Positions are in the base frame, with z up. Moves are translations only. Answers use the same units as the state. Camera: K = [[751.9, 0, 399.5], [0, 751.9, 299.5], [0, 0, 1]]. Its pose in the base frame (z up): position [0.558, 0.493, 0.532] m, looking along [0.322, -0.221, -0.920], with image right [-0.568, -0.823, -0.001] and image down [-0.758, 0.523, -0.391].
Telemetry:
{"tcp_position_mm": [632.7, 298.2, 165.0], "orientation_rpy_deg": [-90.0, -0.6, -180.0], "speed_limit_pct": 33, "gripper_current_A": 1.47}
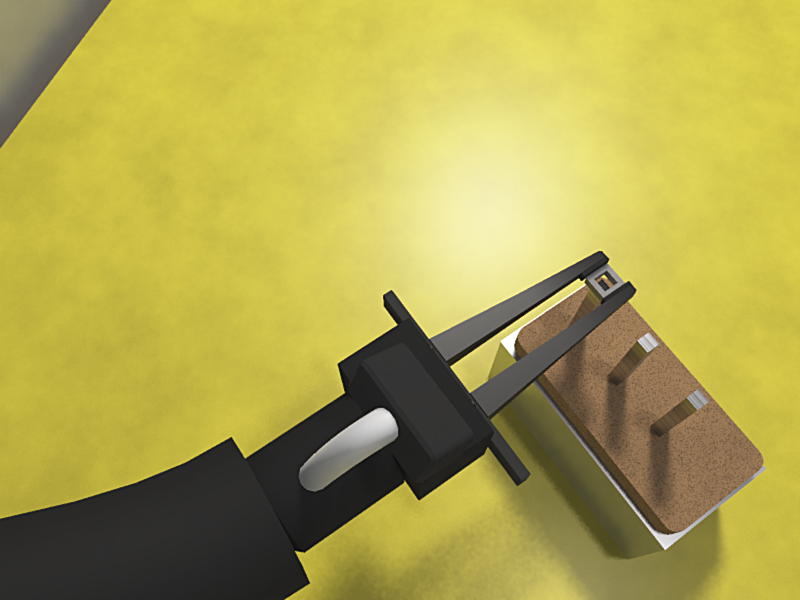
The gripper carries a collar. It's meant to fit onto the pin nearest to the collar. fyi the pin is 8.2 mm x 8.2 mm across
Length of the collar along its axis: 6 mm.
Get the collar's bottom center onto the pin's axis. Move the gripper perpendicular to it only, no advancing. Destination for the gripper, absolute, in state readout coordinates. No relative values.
[632.5, 298.4, 165.0]
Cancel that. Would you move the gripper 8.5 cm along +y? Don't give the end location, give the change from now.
[0.0, 85.0, 0.0]
